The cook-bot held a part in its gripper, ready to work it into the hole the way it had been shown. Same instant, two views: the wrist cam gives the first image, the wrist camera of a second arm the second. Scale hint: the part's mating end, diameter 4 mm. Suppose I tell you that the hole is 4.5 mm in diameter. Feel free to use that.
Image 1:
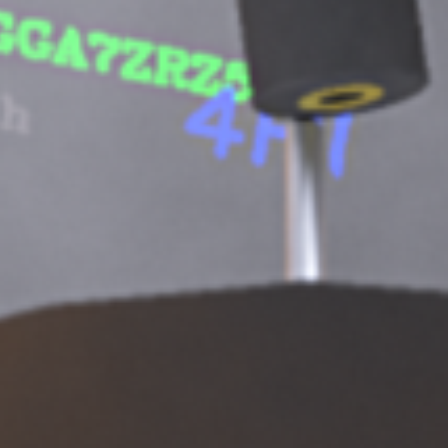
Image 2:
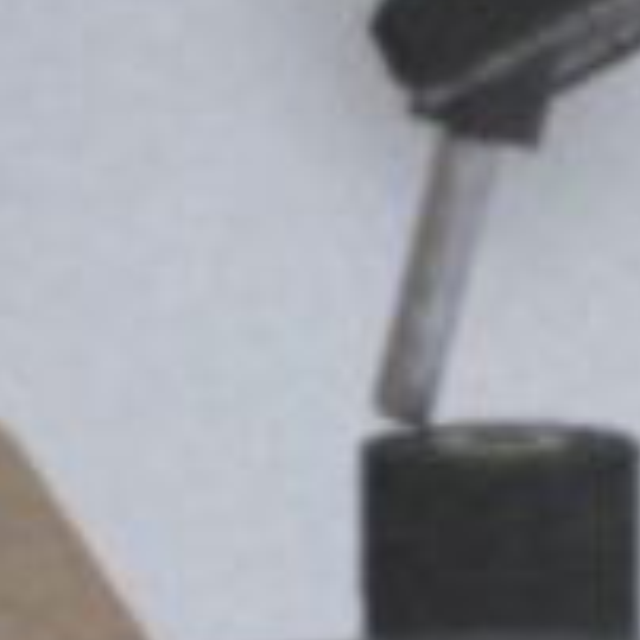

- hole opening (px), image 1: [340, 97]
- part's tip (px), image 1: [304, 124]
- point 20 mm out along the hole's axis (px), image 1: [370, 305]
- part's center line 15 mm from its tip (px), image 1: [306, 265]
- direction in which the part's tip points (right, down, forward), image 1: [-0.01, -0.93, 0.37]
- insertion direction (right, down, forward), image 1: [-0.14, -0.98, 0.14]
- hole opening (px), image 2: [500, 440]
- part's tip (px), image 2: [398, 421]
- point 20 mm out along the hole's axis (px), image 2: [499, 97]
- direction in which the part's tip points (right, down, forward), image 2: [-0.25, 0.96, 0.14]
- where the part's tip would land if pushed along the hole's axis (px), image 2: [399, 429]
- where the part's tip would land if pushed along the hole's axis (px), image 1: [304, 118]
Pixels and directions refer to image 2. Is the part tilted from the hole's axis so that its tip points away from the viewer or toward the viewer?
toward
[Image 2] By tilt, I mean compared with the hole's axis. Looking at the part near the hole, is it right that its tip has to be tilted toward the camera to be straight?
No
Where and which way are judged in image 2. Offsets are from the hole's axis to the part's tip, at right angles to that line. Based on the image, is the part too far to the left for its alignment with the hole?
Yes
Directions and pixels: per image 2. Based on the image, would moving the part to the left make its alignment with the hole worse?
Yes
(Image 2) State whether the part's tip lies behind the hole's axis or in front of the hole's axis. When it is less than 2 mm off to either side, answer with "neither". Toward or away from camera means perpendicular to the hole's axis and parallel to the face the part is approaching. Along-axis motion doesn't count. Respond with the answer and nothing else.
behind
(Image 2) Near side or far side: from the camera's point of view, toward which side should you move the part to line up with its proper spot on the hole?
Near side
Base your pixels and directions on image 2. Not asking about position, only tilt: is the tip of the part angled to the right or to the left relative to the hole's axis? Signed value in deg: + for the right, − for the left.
-15
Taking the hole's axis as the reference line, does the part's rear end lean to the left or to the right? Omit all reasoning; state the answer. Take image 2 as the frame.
right
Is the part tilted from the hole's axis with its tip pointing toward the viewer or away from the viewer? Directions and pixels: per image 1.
away
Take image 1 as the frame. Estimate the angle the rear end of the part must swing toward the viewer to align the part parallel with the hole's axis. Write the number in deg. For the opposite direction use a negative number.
-14
